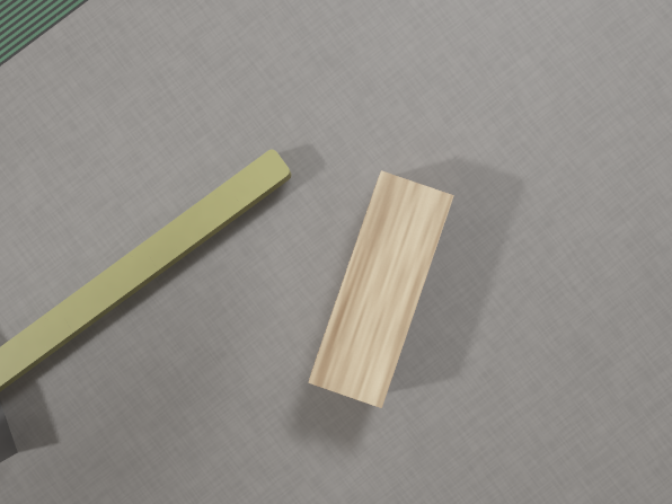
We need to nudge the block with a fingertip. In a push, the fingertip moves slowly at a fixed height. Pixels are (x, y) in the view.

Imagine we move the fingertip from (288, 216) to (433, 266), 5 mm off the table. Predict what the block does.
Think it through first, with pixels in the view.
In the view, it goes mostly right.
The center of mass is at (379, 287).
The push's line passes above the center of mass.
Pushing right, above the center of mass, turns it clockwise.
Answer: It slides, and turns clockwise by about 45° (seen from above).
